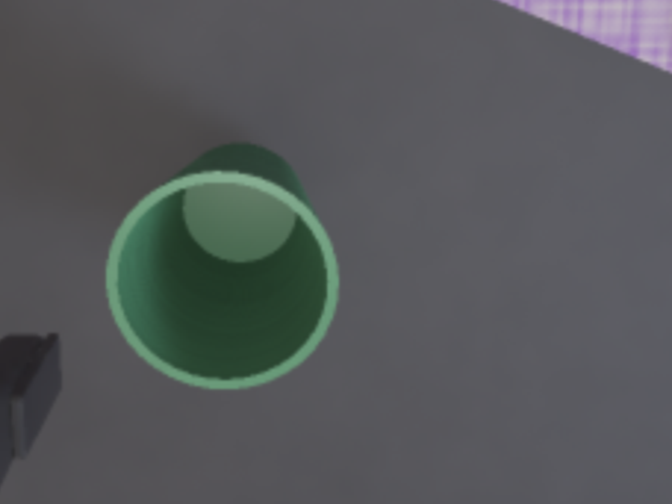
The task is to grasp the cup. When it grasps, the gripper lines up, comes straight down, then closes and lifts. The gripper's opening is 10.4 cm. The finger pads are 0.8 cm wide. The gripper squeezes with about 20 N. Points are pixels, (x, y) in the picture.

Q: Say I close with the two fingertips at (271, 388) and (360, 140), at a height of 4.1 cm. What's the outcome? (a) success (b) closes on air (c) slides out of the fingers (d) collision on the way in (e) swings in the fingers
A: c
